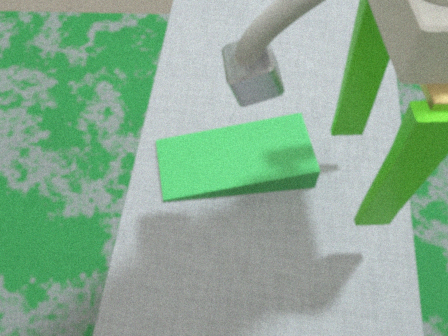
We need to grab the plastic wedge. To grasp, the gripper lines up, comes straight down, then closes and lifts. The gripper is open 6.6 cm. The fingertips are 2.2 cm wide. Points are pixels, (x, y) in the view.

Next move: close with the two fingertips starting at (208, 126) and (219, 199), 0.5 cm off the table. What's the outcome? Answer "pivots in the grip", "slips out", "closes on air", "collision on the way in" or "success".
success
